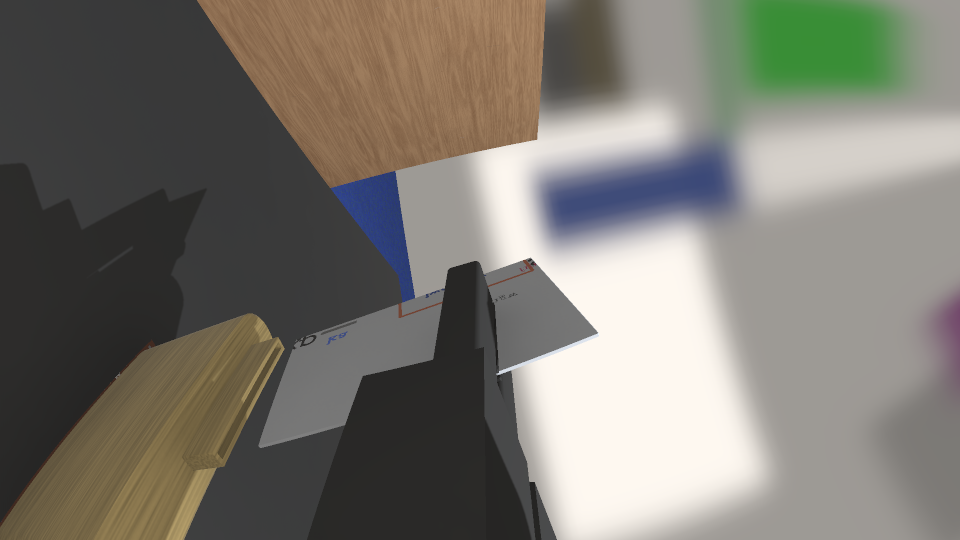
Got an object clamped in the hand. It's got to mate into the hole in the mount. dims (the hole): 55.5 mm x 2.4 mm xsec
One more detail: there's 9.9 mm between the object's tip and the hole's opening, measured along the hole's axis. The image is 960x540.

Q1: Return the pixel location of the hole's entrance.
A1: x=253, y=392

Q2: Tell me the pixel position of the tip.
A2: x=279, y=385

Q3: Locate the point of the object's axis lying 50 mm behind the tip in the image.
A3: x=437, y=332

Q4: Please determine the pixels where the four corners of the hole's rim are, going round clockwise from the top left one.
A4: x=278, y=341, x=281, y=347, x=222, y=459, x=217, y=453

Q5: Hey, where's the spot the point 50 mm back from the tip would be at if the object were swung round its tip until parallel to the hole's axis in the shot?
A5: x=438, y=341

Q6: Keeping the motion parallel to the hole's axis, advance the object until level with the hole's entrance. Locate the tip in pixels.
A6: x=254, y=391

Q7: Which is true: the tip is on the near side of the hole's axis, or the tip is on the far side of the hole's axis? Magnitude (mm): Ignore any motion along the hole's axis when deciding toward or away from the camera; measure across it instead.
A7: Far side, 0.5 mm

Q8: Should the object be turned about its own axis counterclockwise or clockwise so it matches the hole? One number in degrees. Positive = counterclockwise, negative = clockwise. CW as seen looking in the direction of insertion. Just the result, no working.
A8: 0

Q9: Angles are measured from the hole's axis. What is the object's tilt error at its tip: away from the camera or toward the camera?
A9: The tip is off by 5° toward the camera.

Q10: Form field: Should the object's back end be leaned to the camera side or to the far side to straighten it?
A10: The back end should be leaned 5° to the camera side.

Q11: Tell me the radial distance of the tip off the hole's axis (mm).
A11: 0.5 mm
